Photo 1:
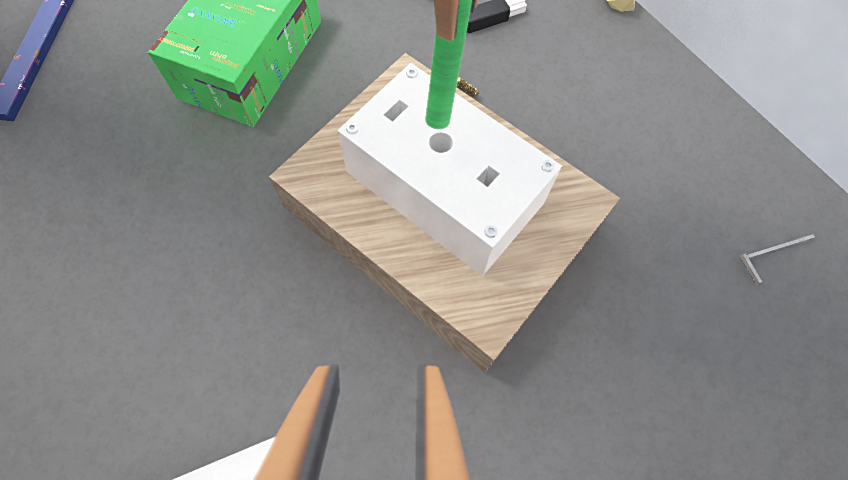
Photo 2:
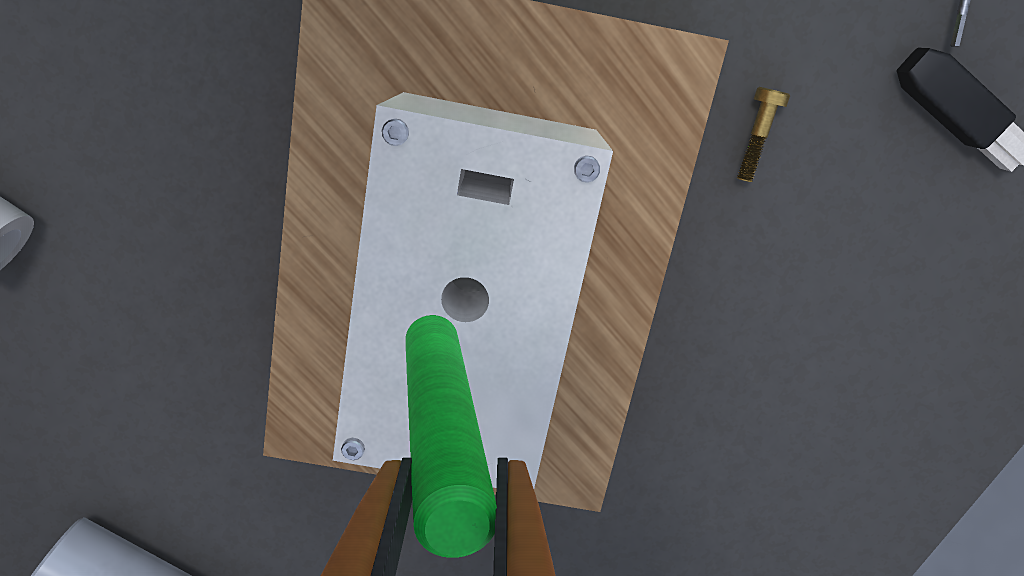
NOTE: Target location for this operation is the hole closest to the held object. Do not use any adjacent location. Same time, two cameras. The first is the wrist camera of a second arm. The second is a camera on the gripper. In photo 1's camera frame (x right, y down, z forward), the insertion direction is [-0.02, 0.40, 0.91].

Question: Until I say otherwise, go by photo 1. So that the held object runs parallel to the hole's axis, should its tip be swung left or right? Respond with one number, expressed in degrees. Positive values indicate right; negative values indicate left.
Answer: 3.1
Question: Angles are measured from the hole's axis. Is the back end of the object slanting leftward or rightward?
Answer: It slants rightward.
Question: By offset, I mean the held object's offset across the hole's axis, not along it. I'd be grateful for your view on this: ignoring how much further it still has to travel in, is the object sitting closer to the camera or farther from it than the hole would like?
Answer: closer
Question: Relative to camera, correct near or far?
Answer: Far
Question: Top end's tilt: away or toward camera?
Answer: away
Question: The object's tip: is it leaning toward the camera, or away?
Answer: toward
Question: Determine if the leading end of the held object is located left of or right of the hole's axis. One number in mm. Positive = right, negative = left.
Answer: -2.6
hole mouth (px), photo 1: [440, 142]
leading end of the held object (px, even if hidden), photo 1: [437, 122]
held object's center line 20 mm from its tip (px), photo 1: [442, 90]
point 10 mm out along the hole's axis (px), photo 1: [441, 131]
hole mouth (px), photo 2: [465, 300]
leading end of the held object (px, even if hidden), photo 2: [431, 337]
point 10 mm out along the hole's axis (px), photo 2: [462, 313]
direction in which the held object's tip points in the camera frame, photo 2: [-0.16, -0.31, 0.94]
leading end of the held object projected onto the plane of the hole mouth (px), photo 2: [442, 299]
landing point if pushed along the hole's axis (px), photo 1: [435, 150]
